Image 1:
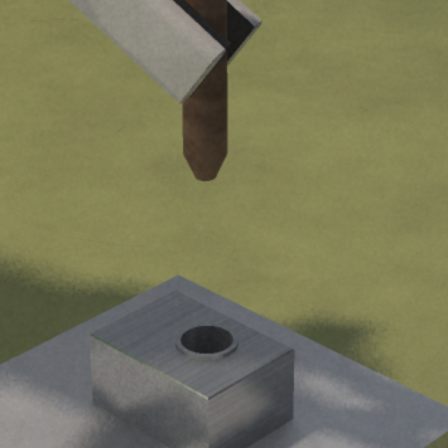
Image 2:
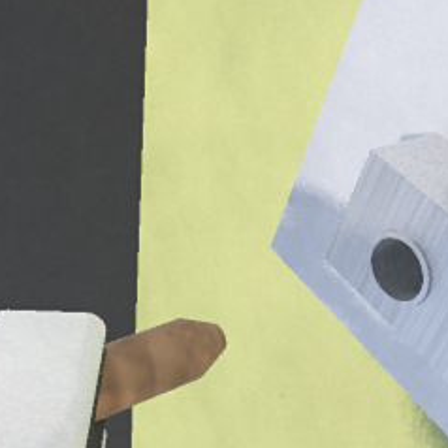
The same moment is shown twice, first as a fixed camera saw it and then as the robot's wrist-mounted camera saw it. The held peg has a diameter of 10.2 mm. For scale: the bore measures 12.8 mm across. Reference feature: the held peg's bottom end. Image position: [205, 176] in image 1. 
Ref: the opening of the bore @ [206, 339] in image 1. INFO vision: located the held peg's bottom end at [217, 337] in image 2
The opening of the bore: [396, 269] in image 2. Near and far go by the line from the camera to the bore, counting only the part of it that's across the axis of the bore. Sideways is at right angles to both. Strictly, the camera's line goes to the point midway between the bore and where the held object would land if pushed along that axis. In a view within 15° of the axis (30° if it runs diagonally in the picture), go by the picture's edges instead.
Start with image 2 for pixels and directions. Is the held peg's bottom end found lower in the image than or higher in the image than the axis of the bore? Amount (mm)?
0.0 mm
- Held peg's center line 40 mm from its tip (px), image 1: [203, 10]
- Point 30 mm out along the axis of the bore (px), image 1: [205, 230]
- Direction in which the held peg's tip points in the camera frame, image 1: [0.00, 0.88, 0.48]
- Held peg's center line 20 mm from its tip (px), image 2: [114, 376]
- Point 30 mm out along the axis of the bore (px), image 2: [280, 313]
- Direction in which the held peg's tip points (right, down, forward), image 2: [0.83, -0.19, 0.53]
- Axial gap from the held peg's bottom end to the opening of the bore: 44.0 mm
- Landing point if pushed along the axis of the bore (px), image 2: [396, 269]
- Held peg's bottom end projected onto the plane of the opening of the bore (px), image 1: [207, 339]
